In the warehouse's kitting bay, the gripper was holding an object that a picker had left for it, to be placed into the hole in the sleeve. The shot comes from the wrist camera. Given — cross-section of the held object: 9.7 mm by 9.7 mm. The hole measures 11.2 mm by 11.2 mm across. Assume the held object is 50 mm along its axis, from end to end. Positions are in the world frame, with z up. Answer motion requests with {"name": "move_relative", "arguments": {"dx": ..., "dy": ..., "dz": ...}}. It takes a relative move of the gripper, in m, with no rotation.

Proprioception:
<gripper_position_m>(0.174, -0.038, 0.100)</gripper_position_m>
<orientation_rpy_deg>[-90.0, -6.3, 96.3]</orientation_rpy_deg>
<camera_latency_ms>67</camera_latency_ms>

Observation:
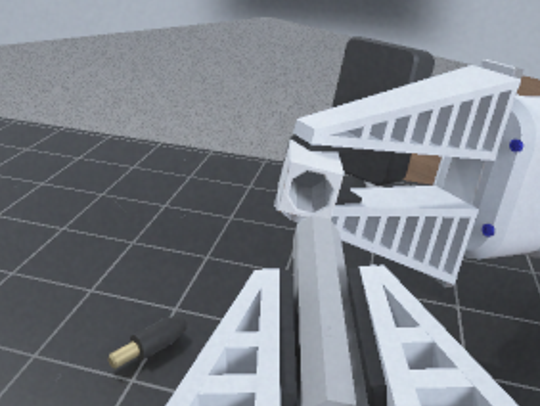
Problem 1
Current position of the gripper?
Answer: (0.174, -0.038, 0.100)
